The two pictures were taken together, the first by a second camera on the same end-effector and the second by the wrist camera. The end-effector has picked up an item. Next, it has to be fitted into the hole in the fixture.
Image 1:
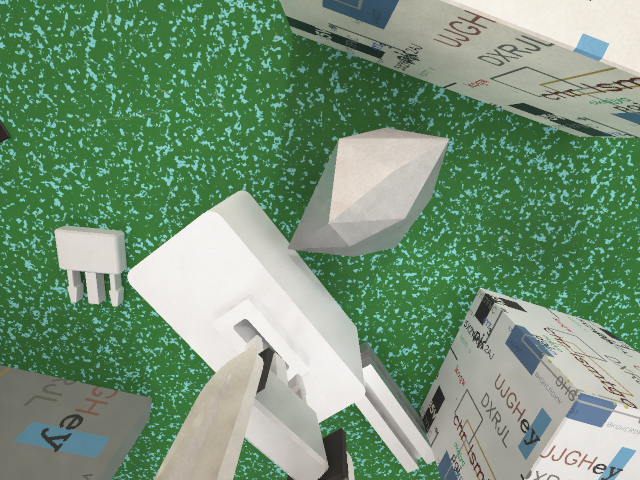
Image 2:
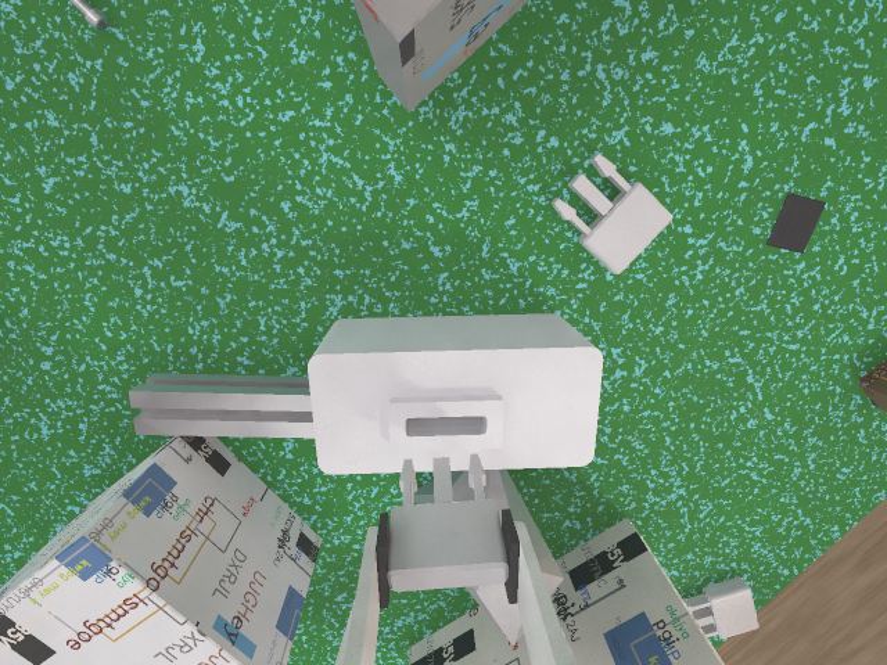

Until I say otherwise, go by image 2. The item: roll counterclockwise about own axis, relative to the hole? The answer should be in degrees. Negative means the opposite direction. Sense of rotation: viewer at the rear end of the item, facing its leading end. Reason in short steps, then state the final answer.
Across its leading end, its midline runs from (404, 465) to (478, 460)
Matched to the hole, that would run from (404, 463) to (478, 461)
So it's rolled about 4° counterclockwise
Answer: 4
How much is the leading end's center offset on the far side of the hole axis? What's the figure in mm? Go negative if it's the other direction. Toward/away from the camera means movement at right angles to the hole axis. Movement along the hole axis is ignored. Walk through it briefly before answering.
Image 2: leading end at (441, 462), hole at (446, 426)
Image 1: leading end at (274, 362), hole at (261, 347)
Let g be the gap along the axis, d the offset away from image 2's camera, and s the offset to the right in image 2
s ≈ -2.7 mm
In image 2 it looks 11.7 mm out along the axis: 0.47 g + 0.88 d + 0.02 s = 11.7
In image 1 it looks 3.5 mm out along the axis: 0.6 g - 0.68 d - 0.42 s = 3.5
Solving: g = 11.9 mm, d = 7.0 mm
Answer: 7.0
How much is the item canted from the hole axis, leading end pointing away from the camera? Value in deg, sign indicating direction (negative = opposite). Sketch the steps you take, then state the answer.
If it were straight, the item would be seen about 32° from end-on
It's seen about 46° from end-on
Its rear end leans 46 - 32 = 14° farther from the camera, so its leading end points closer to the camera
Answer: -14
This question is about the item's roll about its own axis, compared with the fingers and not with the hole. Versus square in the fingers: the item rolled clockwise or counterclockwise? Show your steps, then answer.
Across its leading end, its midline runs from (404, 465) to (478, 460)
Square in the fingers, that would run from (404, 463) to (478, 461)
So it's rolled about 4° counterclockwise
Answer: counterclockwise
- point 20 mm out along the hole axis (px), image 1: (250, 383)
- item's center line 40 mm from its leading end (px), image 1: (279, 444)
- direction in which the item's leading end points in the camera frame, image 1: [-0.18, -0.15, 0.97]
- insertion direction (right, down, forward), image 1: [0.01, -0.29, 0.96]
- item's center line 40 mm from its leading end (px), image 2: (448, 577)
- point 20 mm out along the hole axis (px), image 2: (449, 457)
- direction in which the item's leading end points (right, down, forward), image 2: [-0.02, -0.51, 0.86]
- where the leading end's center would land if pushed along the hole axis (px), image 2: (440, 444)
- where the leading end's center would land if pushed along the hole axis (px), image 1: (279, 342)
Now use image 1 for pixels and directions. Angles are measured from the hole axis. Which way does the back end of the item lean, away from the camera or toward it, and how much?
Toward the camera, 11 degrees.
